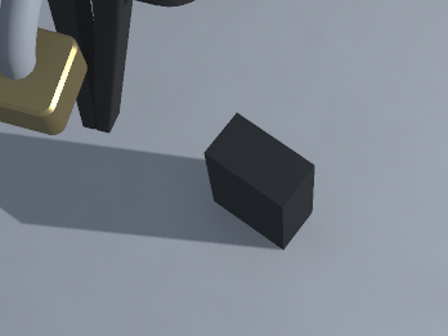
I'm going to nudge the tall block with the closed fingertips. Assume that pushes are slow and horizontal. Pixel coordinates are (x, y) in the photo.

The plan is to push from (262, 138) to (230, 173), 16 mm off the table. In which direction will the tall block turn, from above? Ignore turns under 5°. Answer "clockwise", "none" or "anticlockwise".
anticlockwise
